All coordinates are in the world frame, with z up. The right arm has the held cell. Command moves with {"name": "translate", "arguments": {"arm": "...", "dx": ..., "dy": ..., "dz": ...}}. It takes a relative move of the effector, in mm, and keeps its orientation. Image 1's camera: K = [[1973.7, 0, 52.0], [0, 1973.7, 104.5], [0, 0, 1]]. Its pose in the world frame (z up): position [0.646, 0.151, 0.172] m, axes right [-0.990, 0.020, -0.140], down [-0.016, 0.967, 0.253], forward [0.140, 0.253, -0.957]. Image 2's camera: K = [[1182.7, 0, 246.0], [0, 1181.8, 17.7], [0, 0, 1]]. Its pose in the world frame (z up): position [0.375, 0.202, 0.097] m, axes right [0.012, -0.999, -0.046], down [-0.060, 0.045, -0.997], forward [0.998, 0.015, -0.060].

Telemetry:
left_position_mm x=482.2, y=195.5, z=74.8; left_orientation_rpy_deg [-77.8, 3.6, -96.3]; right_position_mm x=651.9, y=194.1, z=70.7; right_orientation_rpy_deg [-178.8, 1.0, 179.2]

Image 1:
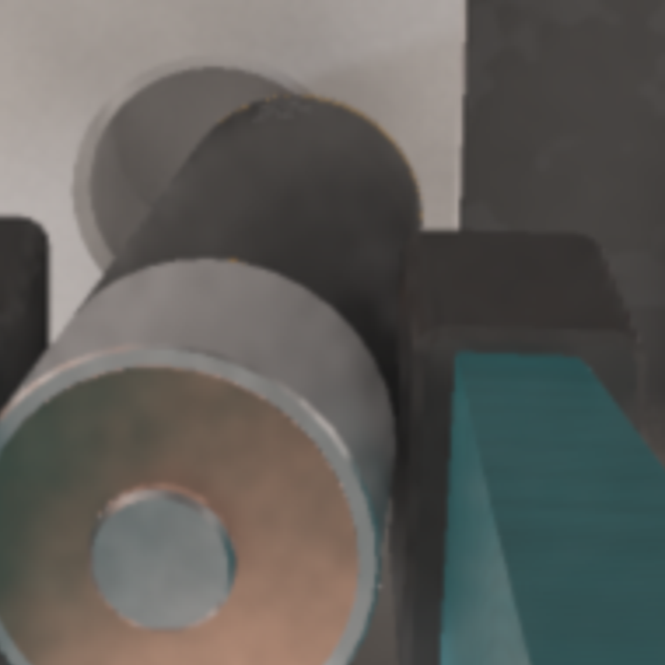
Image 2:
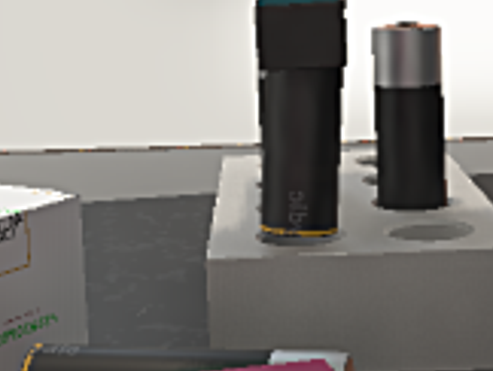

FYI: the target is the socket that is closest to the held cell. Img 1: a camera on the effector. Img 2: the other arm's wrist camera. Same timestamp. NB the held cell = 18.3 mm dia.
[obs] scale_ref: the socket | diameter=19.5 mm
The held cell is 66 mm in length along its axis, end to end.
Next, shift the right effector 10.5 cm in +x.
{"name": "translate", "arguments": {"arm": "right", "dx": 105.0, "dy": 0.0, "dz": 0.0}}
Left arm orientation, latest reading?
[-77.8, 3.6, -96.3]
